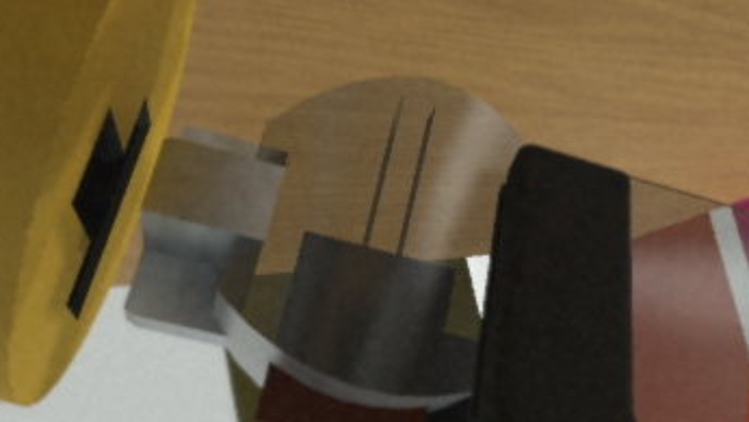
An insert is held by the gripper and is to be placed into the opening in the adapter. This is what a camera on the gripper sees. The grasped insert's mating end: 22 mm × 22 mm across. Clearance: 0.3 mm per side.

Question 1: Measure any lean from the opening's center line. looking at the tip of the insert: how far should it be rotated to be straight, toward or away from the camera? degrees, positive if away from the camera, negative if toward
+2°
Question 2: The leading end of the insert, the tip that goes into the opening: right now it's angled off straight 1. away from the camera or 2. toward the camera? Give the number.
2
